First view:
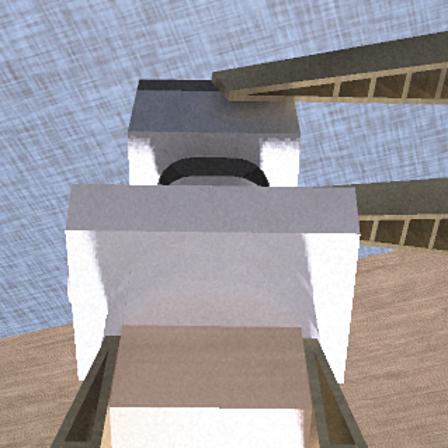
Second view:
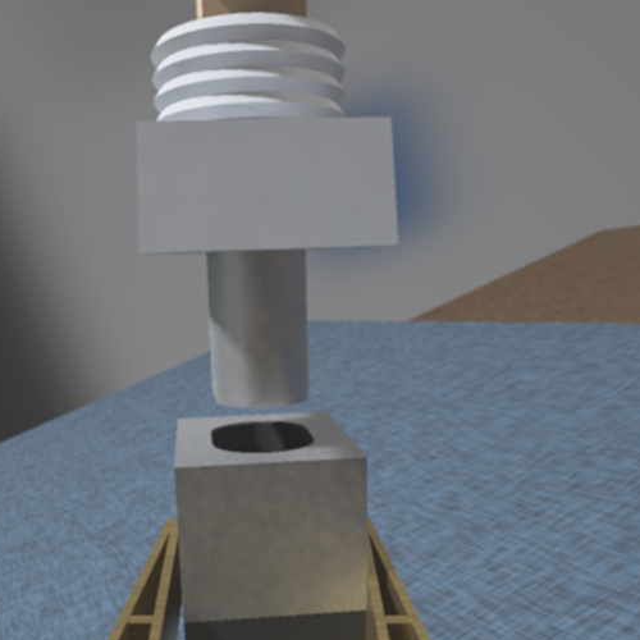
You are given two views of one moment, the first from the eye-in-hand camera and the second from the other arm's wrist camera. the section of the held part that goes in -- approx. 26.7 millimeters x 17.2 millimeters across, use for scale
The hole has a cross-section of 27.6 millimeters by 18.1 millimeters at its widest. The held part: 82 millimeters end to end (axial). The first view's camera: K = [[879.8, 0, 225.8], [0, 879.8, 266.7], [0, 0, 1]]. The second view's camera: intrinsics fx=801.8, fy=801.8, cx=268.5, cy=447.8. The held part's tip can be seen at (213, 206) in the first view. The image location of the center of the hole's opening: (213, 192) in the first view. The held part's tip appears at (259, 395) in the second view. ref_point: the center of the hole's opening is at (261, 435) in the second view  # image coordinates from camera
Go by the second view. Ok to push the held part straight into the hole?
Yes. It's lined up and straight, so slide it straight in.
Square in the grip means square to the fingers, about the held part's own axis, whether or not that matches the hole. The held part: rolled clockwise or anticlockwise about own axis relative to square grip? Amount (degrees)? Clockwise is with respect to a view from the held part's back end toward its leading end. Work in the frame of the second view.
0.0°
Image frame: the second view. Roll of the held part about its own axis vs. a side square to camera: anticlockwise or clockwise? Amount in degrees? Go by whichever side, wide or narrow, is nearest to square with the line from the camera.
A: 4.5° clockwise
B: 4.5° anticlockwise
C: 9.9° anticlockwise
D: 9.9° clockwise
B
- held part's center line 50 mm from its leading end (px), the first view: (211, 328)
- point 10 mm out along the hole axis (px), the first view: (213, 211)
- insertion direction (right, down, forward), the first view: [-0.01, -0.53, 0.85]
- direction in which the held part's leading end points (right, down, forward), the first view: [-0.01, -0.53, 0.85]
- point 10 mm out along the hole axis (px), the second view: (259, 383)
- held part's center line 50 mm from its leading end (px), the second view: (249, 110)
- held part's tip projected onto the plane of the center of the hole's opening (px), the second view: (261, 435)
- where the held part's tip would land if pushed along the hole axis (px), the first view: (213, 192)
